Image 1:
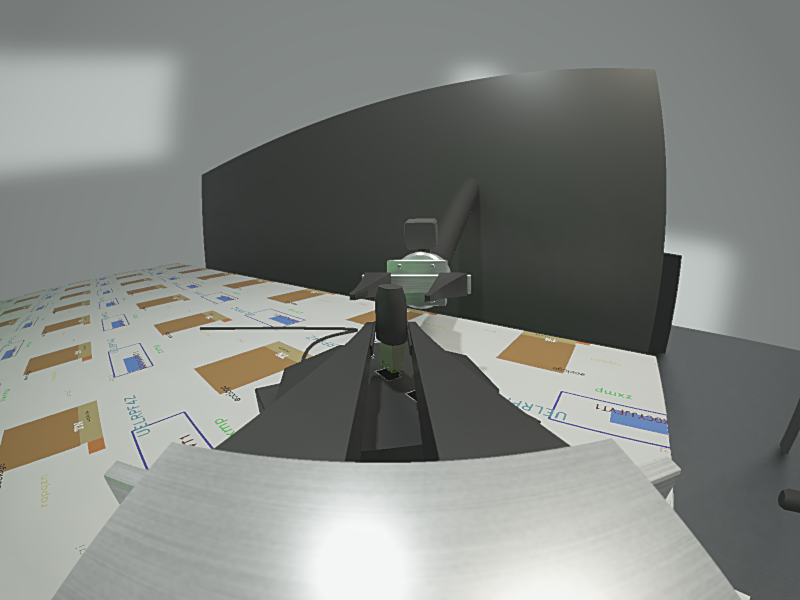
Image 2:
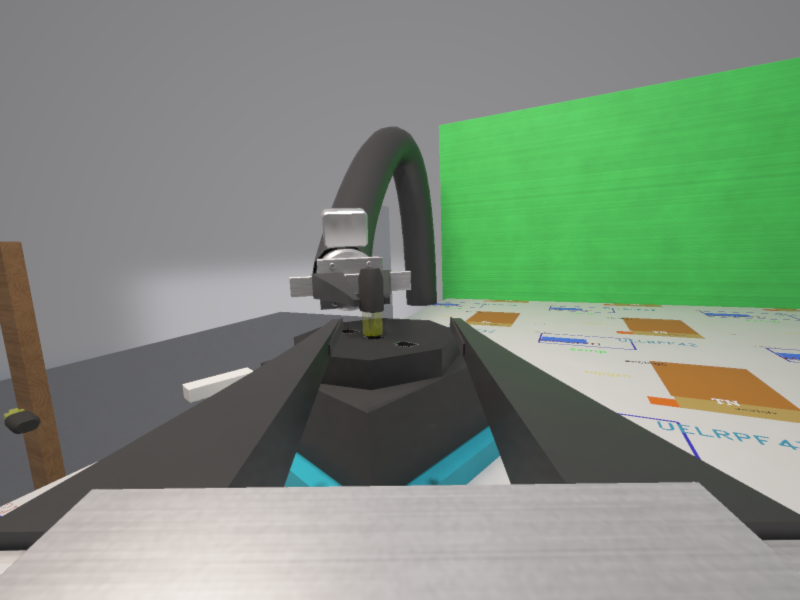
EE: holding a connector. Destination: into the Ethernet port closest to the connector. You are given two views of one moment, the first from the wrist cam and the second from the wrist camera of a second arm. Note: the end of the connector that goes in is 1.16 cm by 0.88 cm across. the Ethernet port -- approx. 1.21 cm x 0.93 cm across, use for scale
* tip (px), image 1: (391, 367)
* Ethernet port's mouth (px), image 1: (388, 374)
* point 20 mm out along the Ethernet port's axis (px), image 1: (387, 336)
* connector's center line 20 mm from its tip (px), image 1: (391, 330)
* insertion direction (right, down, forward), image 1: [0.00, 0.97, 0.25]
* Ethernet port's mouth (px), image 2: (375, 337)
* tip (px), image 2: (372, 334)
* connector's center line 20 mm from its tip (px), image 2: (371, 302)
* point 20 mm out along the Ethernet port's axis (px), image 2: (373, 306)
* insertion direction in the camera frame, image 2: [0.04, 0.99, 0.15]
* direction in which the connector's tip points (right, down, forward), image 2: [0.02, 0.99, 0.14]
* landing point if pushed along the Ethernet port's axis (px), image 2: (372, 338)
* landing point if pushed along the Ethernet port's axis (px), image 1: (391, 372)

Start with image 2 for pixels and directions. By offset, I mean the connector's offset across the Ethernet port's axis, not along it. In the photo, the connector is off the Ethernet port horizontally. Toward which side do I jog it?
The right side

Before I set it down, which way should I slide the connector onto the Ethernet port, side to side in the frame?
Right

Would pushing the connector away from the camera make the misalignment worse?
No

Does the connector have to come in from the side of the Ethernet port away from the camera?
No
